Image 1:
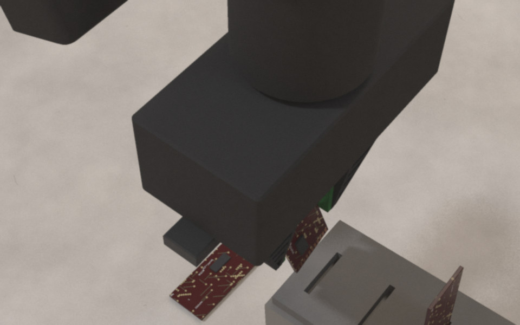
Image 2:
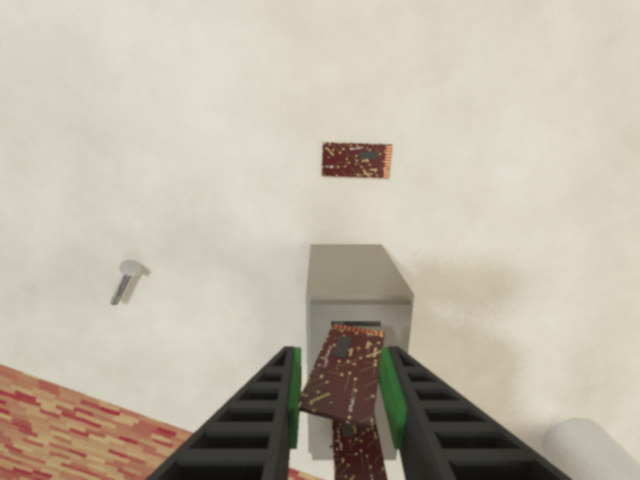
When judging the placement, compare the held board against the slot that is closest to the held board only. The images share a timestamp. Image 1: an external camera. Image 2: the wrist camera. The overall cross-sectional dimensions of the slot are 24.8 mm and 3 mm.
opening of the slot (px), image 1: (323, 272)
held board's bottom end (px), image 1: (311, 250)
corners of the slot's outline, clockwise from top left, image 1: (337, 252), (342, 255), (309, 294), (303, 290)
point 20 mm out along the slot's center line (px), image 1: (324, 247)
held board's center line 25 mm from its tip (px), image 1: (300, 228)
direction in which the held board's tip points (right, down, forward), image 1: [0.23, 0.44, 0.87]
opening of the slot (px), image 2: (356, 323)
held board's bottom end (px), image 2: (358, 328)
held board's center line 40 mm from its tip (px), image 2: (338, 396)
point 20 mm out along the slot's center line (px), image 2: (361, 350)
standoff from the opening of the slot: 13 mm
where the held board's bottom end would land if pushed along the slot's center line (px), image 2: (354, 313)
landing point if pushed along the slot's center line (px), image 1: (311, 267)

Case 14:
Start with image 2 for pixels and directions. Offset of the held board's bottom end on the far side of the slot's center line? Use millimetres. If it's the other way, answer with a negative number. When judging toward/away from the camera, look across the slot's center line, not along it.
-6

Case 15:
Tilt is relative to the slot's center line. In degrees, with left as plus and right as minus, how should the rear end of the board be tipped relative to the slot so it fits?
-16°

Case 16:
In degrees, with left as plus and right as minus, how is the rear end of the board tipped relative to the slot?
+16°

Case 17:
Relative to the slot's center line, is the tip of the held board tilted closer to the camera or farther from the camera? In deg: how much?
farther, 5°

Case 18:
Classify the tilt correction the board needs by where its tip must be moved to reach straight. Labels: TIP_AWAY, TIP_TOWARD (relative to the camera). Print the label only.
TIP_TOWARD
